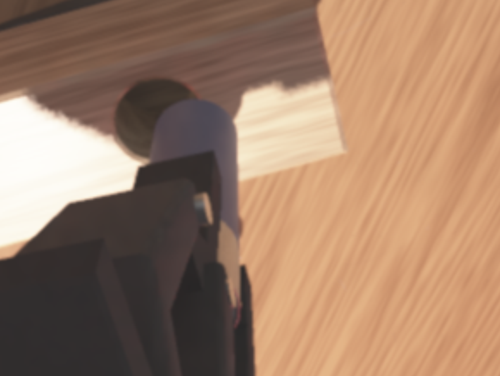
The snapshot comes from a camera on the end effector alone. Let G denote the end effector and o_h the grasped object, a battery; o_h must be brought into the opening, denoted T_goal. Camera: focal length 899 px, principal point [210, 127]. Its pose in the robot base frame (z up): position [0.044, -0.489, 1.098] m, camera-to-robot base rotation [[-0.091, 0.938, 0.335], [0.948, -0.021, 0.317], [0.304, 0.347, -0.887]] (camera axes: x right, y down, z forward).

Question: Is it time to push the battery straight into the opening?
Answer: No. Tilt the battery's tail end 6° right, pivoting on its tip. Shift the battery 8.8 mm left. Then guide it straight in.
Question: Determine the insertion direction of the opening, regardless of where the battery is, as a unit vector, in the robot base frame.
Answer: [-0.08, 0.22, -0.97]
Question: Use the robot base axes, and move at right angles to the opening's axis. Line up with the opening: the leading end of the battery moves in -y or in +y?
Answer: -y
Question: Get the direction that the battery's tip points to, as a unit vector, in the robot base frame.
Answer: [-0.11, 0.32, -0.94]
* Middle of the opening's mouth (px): [159, 122]
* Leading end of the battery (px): [196, 136]
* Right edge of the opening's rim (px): [204, 116]
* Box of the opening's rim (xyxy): [114, 80, 204, 162]
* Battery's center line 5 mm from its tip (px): [195, 145]
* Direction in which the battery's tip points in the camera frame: [0.02, -0.44, 0.90]
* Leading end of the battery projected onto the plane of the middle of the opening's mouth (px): [193, 118]
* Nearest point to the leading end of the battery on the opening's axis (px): [161, 140]
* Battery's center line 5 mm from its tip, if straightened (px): [197, 145]
